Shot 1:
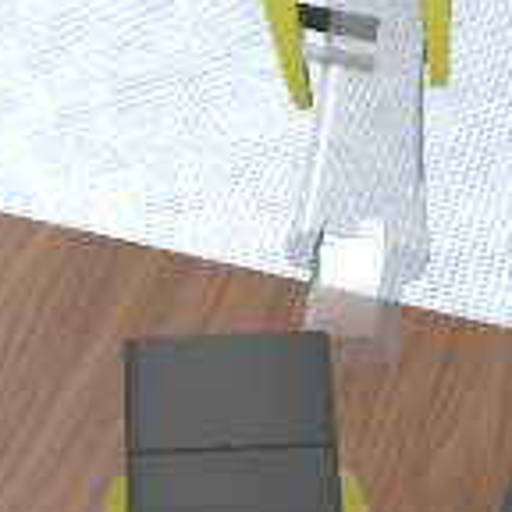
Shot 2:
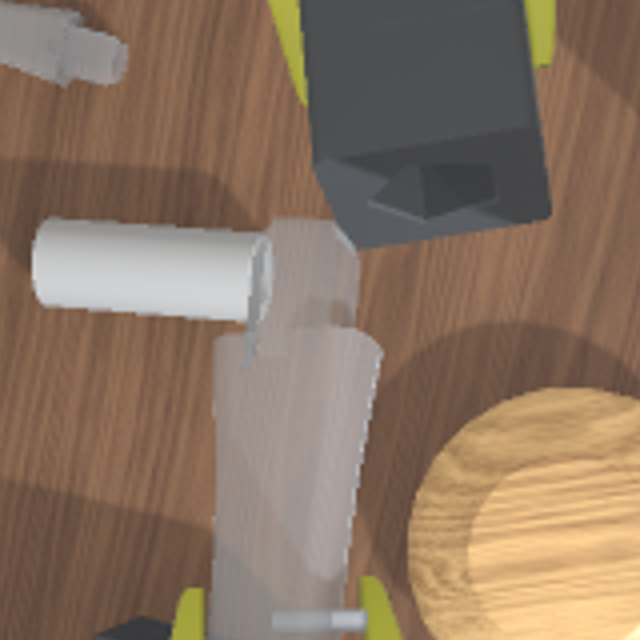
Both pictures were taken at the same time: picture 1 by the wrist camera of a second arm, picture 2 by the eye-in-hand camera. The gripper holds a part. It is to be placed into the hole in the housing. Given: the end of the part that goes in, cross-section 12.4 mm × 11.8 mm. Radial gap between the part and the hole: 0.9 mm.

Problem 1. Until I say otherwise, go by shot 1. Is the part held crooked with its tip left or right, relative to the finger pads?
left
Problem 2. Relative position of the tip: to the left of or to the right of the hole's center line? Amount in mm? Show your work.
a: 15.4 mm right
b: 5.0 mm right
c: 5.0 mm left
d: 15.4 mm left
Tip at (348, 352), hole at (228, 378)
Gap along the axis ≈ 2.8 mm
Pushed straight in, it lands at (350, 371)
Its miss has a component of 122.1 px right
Scale that way ≈ 7.93 px/mm
Offset = 122.1 / 7.93 = 15.4 mm
So: a
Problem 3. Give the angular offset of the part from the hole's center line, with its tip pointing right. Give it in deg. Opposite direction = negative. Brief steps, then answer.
Tip at (348, 352)
50 mm back along its center line: (376, 34)
If it were straight, that would be at (322, 38)
The difference has a component of 54.1 px right
At about 7.11 px/mm, that's 54.1 / 7.11 = 7.6 mm
Its tail end leans asin(7.6 / 50) = 9° that way, so its tip points left
So: -9
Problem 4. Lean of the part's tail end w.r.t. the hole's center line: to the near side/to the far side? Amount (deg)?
1 deg to the near side
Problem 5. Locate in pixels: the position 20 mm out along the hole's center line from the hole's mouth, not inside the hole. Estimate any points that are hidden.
(222, 243)
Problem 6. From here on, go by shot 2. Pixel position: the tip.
(306, 235)
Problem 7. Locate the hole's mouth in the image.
(437, 192)
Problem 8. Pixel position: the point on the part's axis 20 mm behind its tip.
(292, 401)
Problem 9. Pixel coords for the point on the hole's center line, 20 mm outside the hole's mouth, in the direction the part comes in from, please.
(455, 358)
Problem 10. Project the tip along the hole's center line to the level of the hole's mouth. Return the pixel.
(304, 213)
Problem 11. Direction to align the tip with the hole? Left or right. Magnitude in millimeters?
15.3 mm right
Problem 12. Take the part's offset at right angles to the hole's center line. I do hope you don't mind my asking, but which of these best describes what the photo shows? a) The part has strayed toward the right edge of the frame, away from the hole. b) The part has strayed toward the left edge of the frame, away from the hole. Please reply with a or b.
b
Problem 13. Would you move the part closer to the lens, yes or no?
Yes
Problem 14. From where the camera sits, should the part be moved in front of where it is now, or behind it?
in front
